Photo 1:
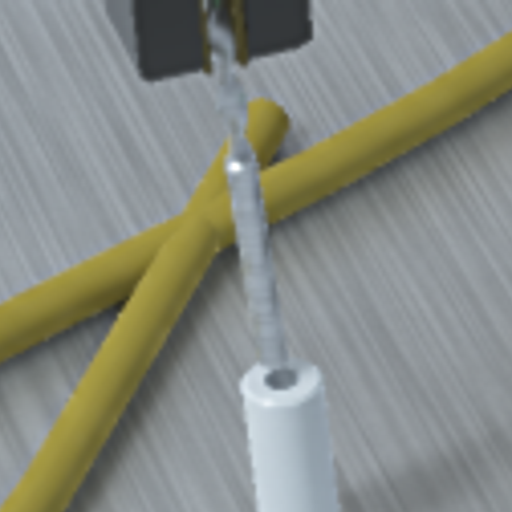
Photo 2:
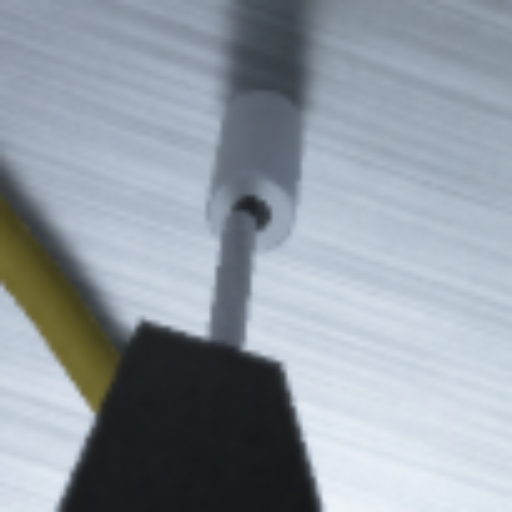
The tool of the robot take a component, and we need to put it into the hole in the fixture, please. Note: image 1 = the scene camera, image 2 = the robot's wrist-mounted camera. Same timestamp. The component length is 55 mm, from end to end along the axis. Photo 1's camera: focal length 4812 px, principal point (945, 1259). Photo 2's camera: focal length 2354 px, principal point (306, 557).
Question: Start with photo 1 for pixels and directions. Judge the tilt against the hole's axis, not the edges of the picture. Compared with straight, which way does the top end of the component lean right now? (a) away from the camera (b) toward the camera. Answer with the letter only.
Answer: b
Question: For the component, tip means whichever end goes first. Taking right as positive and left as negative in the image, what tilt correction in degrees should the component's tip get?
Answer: -2°
